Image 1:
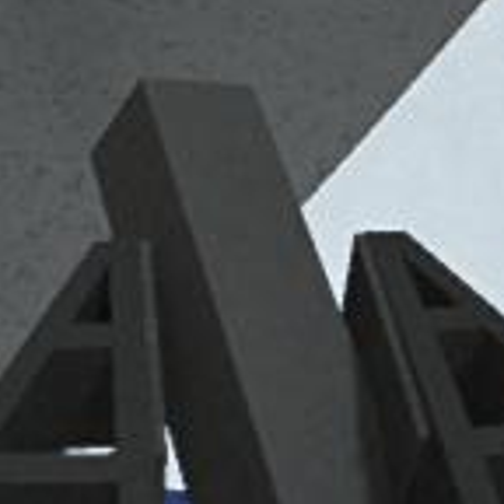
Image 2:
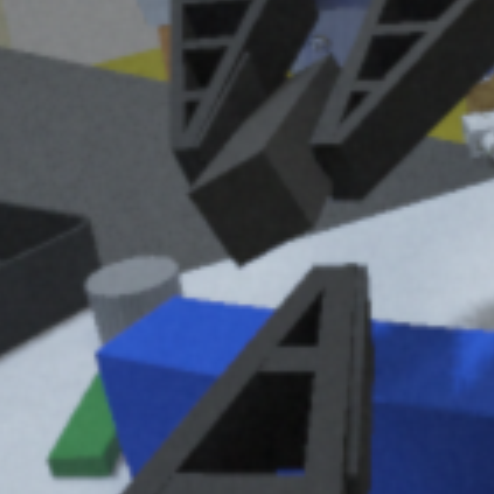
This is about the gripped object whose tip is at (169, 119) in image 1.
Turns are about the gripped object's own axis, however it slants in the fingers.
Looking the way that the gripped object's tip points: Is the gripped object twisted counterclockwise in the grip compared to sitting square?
no

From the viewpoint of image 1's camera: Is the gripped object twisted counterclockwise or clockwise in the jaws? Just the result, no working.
clockwise

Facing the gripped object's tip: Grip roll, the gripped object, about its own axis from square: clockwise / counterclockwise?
counterclockwise

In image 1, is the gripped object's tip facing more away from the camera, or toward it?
away

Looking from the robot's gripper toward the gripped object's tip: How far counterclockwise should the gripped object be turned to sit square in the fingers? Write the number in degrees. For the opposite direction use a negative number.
24
